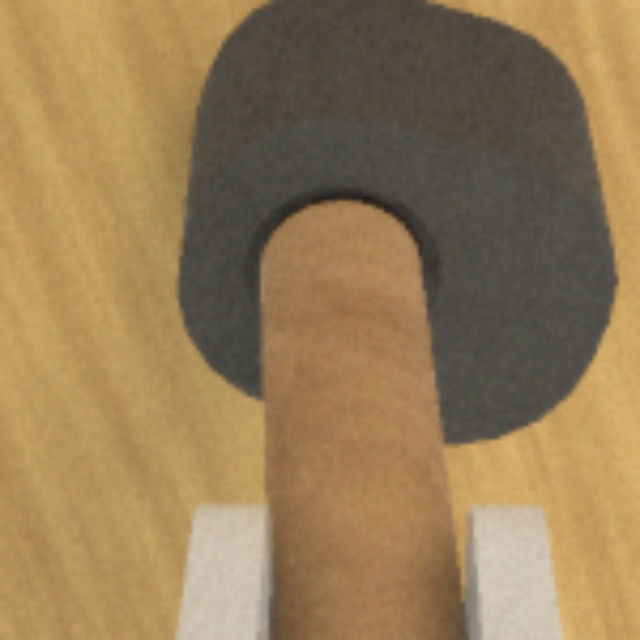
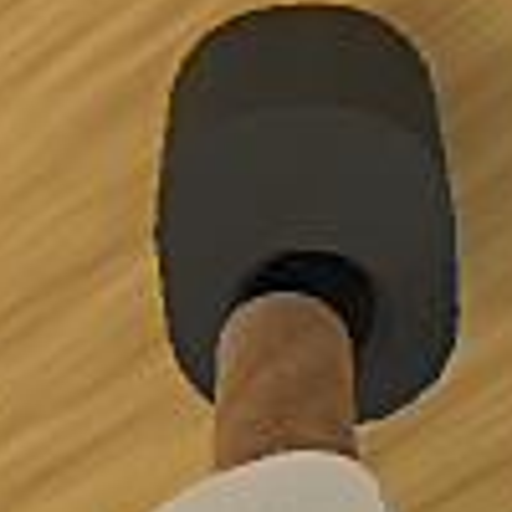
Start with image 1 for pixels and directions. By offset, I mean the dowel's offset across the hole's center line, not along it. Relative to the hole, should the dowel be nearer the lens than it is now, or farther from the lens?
Farther
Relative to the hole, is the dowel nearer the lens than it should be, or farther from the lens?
Nearer
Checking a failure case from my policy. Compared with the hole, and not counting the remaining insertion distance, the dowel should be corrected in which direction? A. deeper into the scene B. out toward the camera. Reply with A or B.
A
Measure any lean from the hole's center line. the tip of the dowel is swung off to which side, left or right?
left
